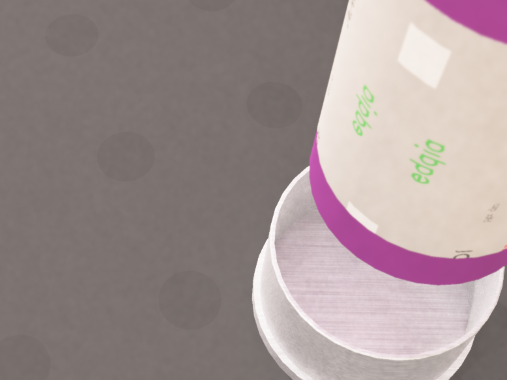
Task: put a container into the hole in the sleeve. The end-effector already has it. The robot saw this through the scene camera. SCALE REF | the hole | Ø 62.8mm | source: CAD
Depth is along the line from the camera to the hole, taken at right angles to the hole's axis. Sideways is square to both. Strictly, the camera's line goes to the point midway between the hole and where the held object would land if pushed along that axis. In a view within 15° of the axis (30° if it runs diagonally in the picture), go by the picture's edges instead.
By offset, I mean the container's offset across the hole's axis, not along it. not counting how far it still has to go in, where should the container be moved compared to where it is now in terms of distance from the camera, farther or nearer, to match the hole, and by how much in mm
nearer, 2.3 mm

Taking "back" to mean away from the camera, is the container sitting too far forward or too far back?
too far back

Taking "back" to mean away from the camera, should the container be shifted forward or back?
forward

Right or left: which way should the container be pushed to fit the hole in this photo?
It should be pushed to the left.

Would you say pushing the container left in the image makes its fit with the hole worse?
No
